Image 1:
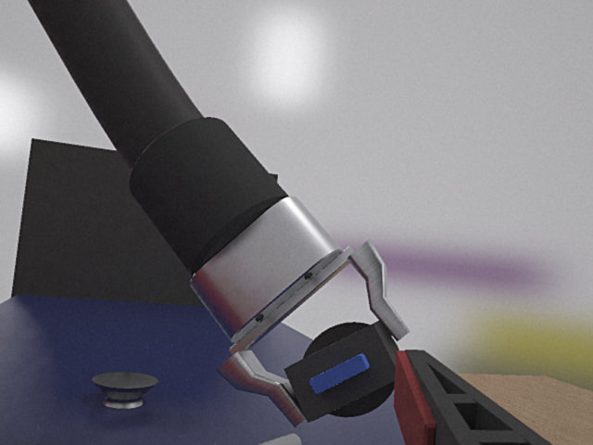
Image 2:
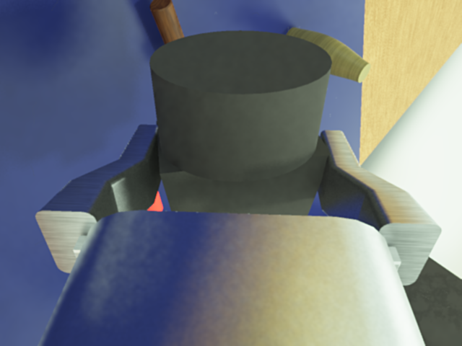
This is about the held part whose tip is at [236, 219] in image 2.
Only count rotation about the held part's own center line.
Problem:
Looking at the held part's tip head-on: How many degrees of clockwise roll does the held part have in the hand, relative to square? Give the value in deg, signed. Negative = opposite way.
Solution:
13

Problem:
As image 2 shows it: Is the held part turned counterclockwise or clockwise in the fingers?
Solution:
Counterclockwise
